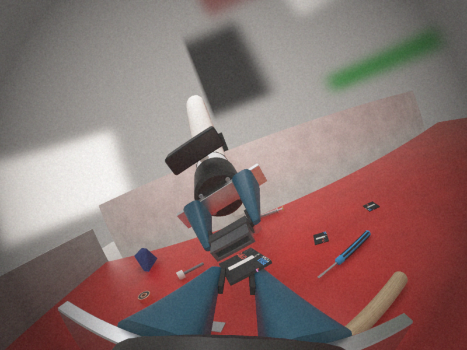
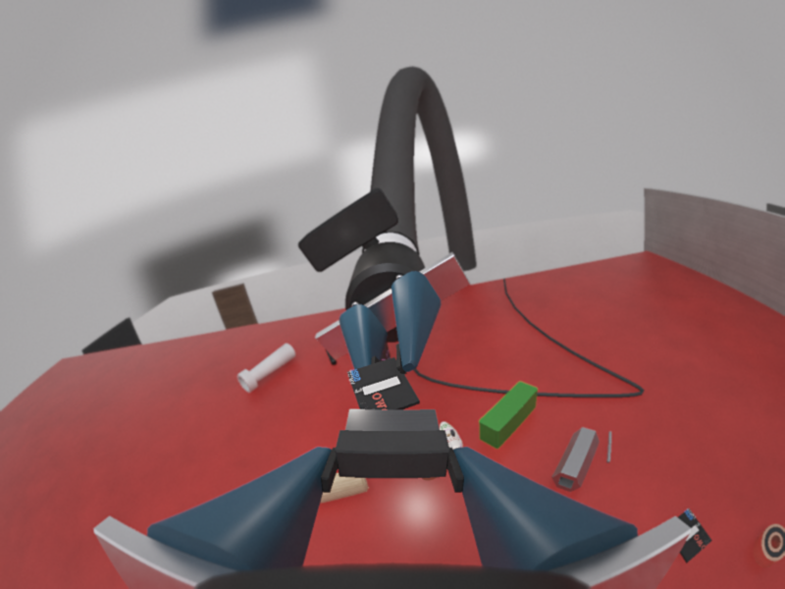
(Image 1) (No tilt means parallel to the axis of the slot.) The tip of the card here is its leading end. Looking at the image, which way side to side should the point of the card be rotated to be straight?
Right
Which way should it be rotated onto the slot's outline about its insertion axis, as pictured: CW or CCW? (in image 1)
CCW
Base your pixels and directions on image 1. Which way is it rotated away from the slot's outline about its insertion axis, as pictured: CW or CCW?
CW
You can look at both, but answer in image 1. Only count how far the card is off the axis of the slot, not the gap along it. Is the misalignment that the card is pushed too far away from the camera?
Yes
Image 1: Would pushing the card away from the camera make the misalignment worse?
Yes
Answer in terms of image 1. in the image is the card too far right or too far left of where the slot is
too far right
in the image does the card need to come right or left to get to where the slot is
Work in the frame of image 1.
left
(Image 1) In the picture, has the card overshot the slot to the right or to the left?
It has overshot to the right.
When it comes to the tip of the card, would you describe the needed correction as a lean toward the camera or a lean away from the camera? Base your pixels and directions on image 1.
Toward
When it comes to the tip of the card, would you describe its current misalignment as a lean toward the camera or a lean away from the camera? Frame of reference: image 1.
Away
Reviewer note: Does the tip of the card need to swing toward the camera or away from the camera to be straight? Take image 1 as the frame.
The tip needs to swing 18° toward the camera.
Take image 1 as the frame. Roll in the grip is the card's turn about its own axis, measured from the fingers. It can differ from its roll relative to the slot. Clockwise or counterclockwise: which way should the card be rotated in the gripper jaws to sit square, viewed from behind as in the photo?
Clockwise
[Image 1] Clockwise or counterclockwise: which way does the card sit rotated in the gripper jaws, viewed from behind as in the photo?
Counterclockwise
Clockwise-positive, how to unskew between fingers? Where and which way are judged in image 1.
+26°
